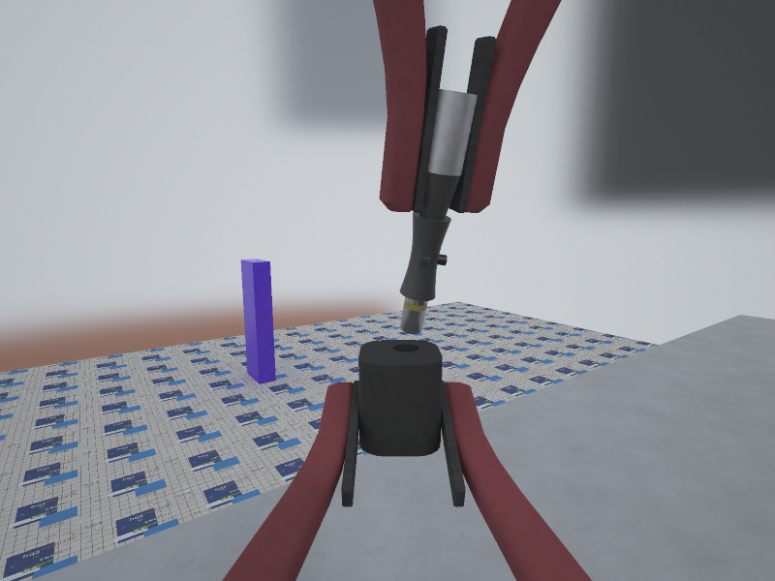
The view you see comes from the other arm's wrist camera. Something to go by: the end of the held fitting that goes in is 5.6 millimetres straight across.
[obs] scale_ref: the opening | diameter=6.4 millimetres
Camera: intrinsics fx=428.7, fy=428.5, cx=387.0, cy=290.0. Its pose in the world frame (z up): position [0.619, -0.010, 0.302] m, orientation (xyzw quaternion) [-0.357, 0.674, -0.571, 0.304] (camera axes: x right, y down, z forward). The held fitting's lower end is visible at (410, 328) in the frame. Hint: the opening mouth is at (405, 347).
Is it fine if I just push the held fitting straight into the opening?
Not yet. Tilt the held fitting's upper end 9° left and 14° away from the camera, pivoting on its tip. Move the held fitting 1 mm left and 3 mm towards the camera. Then slide it straight in.
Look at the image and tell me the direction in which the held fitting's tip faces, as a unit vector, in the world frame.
[0.29, -0.02, -0.96]
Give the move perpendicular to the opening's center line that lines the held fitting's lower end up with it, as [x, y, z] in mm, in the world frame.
[-1.6, 2.7, 0.0]
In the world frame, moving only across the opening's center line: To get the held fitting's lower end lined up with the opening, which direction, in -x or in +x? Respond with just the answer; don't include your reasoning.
-x
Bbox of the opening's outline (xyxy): [392, 344, 419, 351]
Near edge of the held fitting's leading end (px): (410, 334)
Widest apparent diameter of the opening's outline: 26 px
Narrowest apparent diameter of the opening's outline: 8 px
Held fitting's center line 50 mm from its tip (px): (451, 111)
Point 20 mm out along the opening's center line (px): (406, 265)
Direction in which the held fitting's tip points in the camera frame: [-0.14, 0.90, 0.40]
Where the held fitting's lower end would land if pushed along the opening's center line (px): (410, 344)
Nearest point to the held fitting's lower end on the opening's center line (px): (406, 331)
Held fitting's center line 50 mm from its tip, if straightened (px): (412, 115)
